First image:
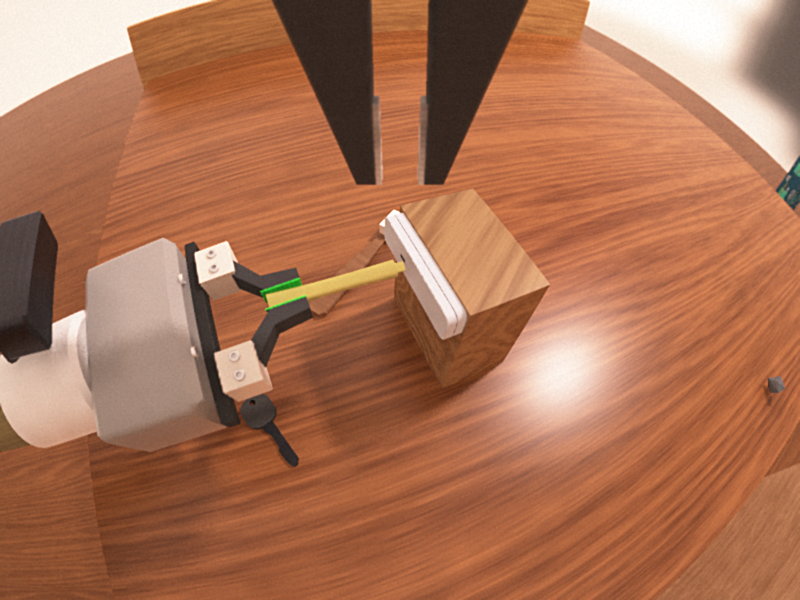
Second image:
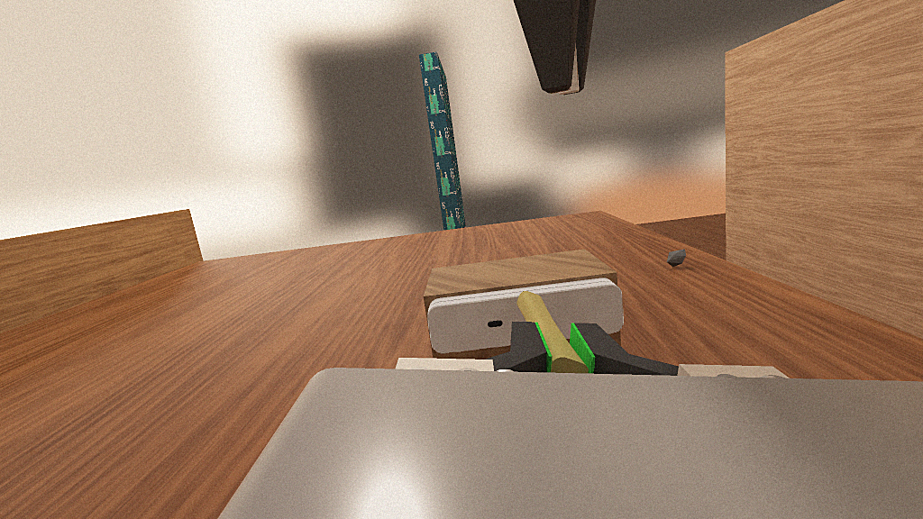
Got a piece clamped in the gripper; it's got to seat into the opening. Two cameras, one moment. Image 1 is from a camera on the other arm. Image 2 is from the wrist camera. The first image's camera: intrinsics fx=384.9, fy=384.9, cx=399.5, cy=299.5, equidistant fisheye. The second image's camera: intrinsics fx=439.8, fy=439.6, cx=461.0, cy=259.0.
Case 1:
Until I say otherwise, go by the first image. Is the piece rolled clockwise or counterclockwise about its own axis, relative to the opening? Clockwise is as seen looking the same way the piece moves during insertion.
clockwise
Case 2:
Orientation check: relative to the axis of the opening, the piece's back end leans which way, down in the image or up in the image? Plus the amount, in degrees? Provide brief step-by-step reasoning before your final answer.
Tip at x=404, y=266
50 mm back along its center line: x=300, y=294
If it were straight, that would be at x=301, y=298
The difference has a component of 3.8 px up in the image
At about 2.27 px/mm, that's 3.8 / 2.27 = 1.7 mm
Its back end leans asin(1.7 / 50) = 2° that way, so its tip points down in the image
Final answer: up, 2°
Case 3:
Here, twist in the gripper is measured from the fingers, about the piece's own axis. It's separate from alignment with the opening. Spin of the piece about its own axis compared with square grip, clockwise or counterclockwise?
clockwise
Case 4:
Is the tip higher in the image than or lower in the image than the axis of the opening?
lower
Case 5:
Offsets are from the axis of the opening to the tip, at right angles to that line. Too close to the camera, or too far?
Too close.
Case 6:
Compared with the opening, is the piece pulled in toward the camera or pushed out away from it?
Pulled in
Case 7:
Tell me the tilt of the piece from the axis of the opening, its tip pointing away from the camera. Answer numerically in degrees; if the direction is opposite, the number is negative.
3
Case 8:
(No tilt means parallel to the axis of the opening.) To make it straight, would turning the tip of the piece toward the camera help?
Yes
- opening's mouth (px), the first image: x=402, y=258
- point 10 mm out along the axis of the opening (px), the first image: x=384, y=263
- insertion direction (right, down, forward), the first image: [0.91, -0.31, 0.27]
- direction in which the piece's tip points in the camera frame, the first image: [0.91, -0.28, 0.32]
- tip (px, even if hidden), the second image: x=527, y=298
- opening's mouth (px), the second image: x=495, y=323
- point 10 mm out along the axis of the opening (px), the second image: x=497, y=334
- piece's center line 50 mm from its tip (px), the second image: x=554, y=349
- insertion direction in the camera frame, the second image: [0.01, -0.21, 0.98]
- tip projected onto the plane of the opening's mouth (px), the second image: x=525, y=293
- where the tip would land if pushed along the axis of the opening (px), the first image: x=414, y=262
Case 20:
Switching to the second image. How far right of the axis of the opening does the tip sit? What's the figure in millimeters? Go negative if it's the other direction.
14.0
